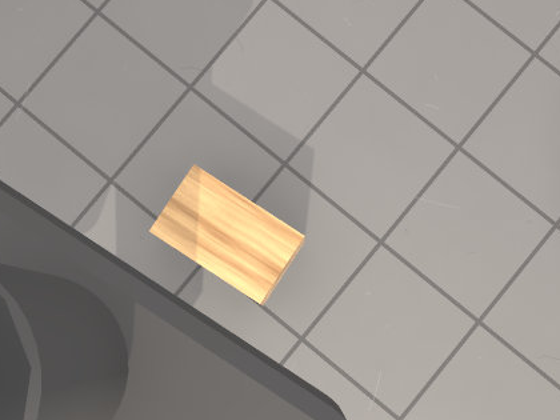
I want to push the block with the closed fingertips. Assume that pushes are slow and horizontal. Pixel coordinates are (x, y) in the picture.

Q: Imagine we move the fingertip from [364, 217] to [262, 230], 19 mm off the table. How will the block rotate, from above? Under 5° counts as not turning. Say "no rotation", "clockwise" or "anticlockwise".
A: clockwise
